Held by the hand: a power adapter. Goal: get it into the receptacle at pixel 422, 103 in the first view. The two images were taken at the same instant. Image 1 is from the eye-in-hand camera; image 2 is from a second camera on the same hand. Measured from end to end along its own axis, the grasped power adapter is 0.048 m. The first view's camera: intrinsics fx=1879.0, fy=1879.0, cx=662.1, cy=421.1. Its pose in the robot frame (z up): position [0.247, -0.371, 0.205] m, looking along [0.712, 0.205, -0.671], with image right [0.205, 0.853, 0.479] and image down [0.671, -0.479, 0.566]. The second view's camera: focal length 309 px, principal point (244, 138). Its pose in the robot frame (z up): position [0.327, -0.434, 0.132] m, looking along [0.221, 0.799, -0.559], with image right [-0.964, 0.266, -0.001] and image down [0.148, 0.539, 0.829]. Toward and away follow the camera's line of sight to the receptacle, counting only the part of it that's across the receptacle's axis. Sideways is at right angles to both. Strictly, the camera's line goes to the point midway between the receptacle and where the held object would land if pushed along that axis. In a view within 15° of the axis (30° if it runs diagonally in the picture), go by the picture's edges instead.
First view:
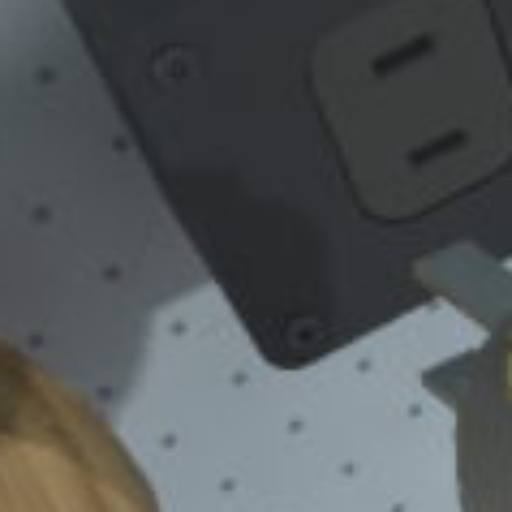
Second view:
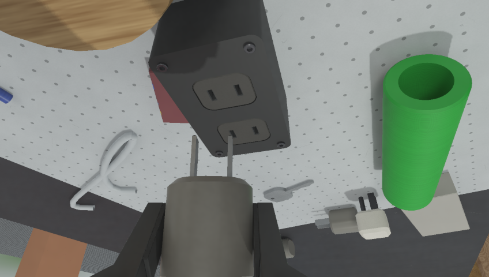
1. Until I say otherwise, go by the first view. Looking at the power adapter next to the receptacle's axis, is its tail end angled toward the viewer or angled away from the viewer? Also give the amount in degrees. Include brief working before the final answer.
If it were straight, the power adapter would be seen about 41° from end-on
It's seen about 48° from end-on
Its tail end leans 48 - 41 = 7° away from the viewer, so its tip points toward the viewer
Final answer: away, 7°
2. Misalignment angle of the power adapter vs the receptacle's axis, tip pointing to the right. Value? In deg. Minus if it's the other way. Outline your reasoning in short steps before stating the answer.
Tip at (441, 311)
10 mm back along its center line: (506, 360)
If it were straight, that would be at (485, 368)
The difference has a component of 21.3 px to the right
At about 10.86 px/mm, that's 21.3 / 10.86 = 2.0 mm
Its tail end leans asin(2.0 / 10) = 12° that way, so its tip points to the left
Final answer: -12
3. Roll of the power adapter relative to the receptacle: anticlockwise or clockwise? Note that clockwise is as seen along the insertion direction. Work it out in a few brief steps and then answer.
Across its tip, its midline runs from (414, 323) to (468, 299)
Matched to the receptacle, that would run from (416, 330) to (466, 292)
So it's rolled about 15° clockwise
Final answer: clockwise
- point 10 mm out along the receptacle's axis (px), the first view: (459, 146)
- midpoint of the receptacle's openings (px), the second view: (225, 93)
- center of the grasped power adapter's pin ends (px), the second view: (213, 137)
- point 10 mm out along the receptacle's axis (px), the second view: (224, 110)
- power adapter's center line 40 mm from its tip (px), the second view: (208, 255)
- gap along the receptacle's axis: 33.0 mm
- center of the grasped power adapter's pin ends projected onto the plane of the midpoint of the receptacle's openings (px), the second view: (217, 73)
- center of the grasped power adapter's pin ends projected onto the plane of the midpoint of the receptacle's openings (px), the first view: (318, 149)
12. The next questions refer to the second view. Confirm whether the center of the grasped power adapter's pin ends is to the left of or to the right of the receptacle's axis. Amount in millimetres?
left, 3.8 mm
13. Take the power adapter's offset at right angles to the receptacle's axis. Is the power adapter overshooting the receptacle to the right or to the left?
left
